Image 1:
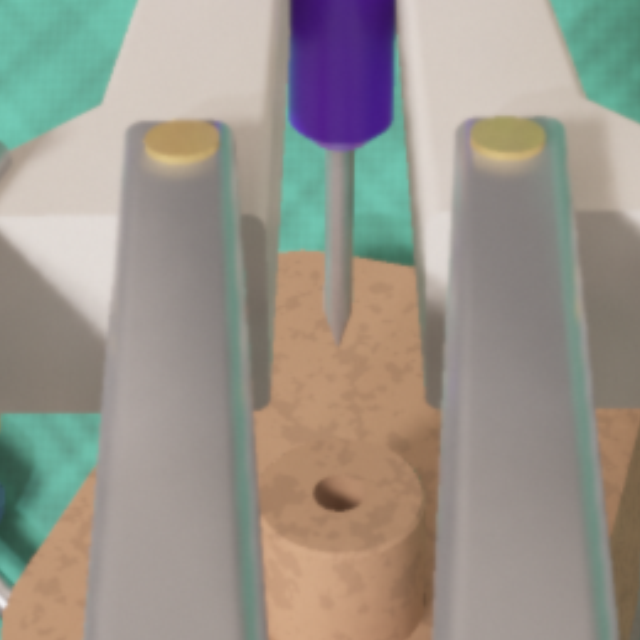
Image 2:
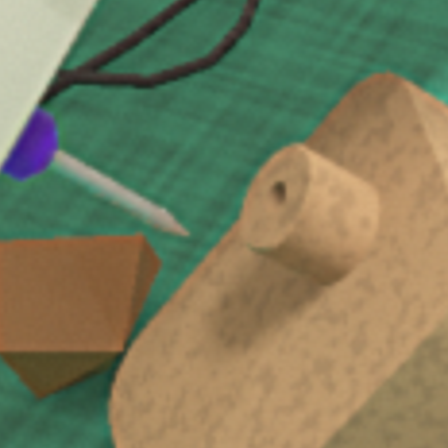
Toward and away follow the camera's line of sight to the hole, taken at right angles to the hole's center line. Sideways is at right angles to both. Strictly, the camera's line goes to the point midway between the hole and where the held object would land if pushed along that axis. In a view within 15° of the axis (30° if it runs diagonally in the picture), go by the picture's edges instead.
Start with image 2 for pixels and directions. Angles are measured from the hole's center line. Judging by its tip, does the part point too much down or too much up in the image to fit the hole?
down

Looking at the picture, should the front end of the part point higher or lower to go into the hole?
higher

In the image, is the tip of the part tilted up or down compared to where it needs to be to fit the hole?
down

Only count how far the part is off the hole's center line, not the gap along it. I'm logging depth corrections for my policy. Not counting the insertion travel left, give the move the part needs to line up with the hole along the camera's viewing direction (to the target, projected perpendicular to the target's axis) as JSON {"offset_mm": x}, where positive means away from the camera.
{"offset_mm": -1.6}

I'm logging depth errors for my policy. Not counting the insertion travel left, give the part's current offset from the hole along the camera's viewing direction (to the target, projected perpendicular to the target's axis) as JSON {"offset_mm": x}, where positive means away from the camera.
{"offset_mm": 1.6}

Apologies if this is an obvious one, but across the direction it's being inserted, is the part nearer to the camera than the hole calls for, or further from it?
further

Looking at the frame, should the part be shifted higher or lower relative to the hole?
Higher

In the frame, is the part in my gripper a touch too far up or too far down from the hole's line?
down

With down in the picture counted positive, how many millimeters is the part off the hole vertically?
10.4 mm
